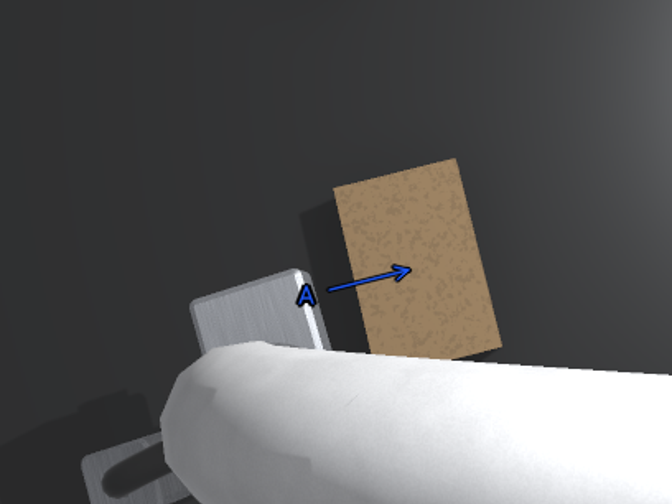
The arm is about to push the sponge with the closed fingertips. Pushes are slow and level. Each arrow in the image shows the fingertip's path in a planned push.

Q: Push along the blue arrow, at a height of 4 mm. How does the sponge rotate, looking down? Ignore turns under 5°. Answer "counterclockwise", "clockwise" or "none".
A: none
